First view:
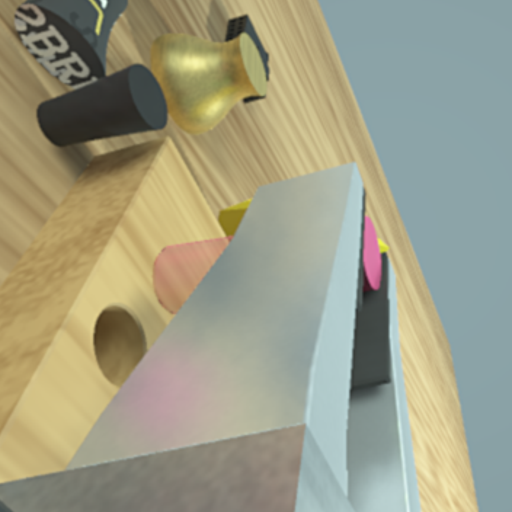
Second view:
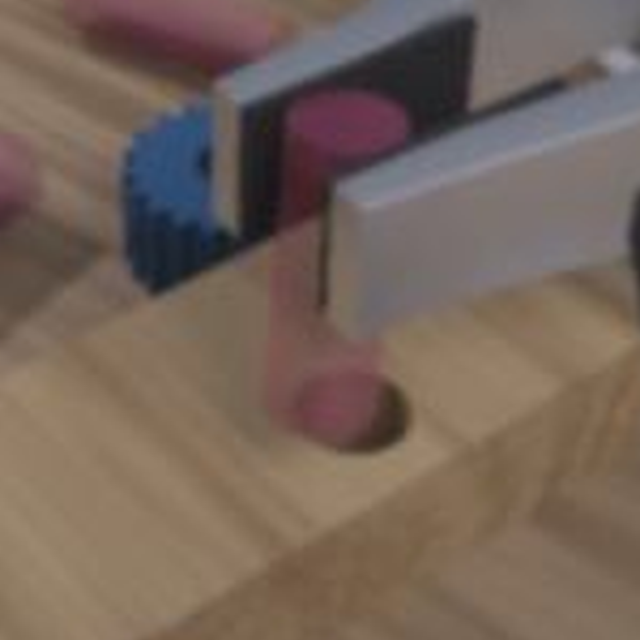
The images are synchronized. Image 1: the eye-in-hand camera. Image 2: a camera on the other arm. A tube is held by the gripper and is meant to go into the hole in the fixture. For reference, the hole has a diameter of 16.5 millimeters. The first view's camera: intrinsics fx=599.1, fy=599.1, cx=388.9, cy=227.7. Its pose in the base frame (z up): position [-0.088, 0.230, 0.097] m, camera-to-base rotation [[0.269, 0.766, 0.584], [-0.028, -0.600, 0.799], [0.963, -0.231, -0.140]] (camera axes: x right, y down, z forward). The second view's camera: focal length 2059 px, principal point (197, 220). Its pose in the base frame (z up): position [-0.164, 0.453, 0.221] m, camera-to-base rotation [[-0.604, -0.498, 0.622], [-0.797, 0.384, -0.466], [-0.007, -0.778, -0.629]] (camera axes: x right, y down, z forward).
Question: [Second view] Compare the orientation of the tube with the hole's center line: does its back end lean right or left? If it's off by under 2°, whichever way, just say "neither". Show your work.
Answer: Tip at (318, 409)
30 mm back along its center line: (338, 216)
If it were straight, that would be at (325, 229)
The difference has a component of 12.0 px right
At about 8.24 px/mm, that's 12.0 / 8.24 = 1.5 mm
Its back end leans asin(1.5 / 30) = 3° that way, so its tip points left
So: right
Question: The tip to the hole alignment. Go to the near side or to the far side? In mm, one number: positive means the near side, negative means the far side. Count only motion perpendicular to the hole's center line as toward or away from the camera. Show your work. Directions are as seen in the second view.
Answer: The second view: tip at (318, 409), hole at (353, 409)
The first view: tip at (171, 280), hole at (122, 344)
Let g be the gap along the axis, d the offset away from the second view's camera, and s the offset to the right in the second view
s ≈ -4.7 mm
In the second view it looks -0.2 mm out along the axis: 0.72 g + 0.7 d + 0.01 s = -0.2
In the first view it looks -10.8 mm across the axis (down is positive): 1.0 d - 0.01 s = -10.8
Solving: g = 10.3 mm, d = -10.8 mm
So: -10.8
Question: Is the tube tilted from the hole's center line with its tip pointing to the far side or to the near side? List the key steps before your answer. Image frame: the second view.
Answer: If it were straight, the tube would be seen about 46° from end-on
It's seen about 51° from end-on
Its back end leans 51 - 46 = 5° to the far side, so its tip points to the near side
So: near side
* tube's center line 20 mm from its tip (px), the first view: (259, 268)
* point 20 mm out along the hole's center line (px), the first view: (213, 324)
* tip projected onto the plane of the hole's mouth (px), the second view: (315, 465)
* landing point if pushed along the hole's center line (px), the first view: (126, 291)
